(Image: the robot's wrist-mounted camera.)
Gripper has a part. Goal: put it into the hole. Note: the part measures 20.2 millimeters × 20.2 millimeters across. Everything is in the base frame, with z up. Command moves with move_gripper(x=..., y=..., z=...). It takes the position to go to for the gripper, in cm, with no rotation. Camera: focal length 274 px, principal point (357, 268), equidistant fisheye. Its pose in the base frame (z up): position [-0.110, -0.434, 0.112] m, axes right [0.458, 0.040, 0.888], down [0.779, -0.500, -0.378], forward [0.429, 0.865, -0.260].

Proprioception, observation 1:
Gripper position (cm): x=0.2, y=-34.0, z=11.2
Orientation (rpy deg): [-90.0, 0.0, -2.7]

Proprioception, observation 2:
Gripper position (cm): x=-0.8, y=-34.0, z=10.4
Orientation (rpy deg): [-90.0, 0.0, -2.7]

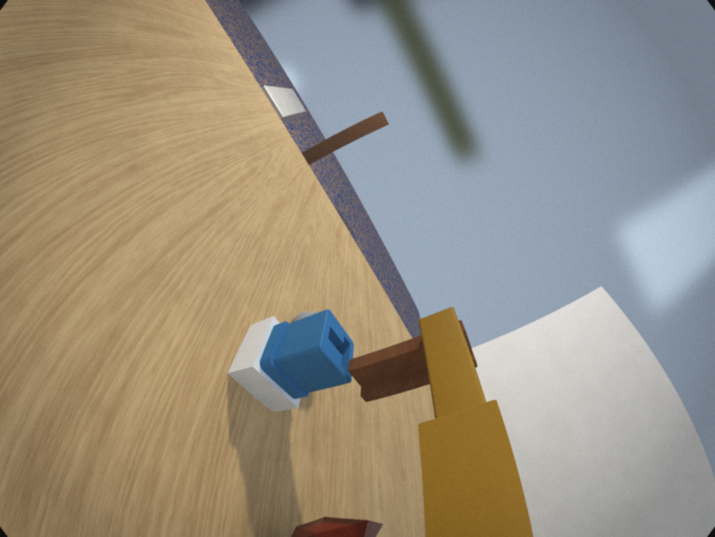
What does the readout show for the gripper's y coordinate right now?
-34.0 cm
